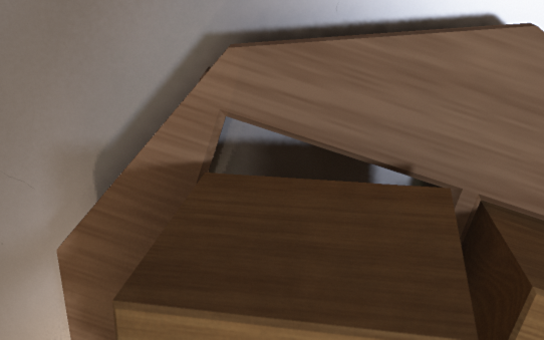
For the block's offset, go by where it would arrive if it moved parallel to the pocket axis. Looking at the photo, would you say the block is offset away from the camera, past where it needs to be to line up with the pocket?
Yes
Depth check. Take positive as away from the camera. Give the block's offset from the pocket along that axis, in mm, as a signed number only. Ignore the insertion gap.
+2
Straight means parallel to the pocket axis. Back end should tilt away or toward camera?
toward
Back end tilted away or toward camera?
away
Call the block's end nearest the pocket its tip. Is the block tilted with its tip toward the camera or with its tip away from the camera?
It's tilted 2° with its tip toward the camera.
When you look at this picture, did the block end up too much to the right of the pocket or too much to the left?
right
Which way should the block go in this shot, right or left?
It should go left.
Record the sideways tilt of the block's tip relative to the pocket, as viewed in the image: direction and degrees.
Right, 7°
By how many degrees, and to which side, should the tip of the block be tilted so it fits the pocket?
7° to the left
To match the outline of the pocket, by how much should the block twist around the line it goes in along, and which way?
Clockwise, 19°.
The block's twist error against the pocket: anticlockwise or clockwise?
The twist error is anticlockwise.
